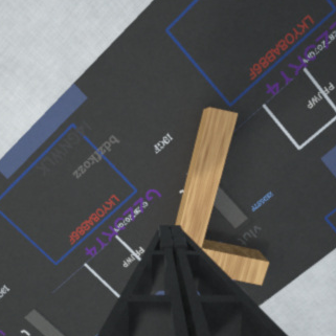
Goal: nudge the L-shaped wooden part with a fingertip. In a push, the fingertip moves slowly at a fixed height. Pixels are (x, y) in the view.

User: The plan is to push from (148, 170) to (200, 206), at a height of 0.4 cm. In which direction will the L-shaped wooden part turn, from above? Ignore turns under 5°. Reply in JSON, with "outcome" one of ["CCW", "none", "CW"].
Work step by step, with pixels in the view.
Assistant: In the view, it goes mostly right.
The center of mass is at (208, 213).
The push's line passes through the center of mass.
Pushing right, through the center of mass, slides it with almost no turn.
Answer: {"outcome": "none"}
